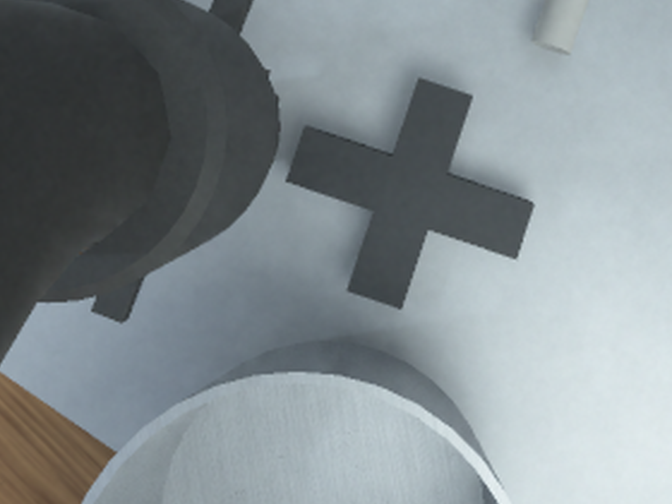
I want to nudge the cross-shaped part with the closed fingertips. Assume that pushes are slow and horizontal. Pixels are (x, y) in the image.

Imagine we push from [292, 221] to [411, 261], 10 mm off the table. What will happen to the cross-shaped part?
It slides, and turns counterclockwise by about 25° (seen from above).
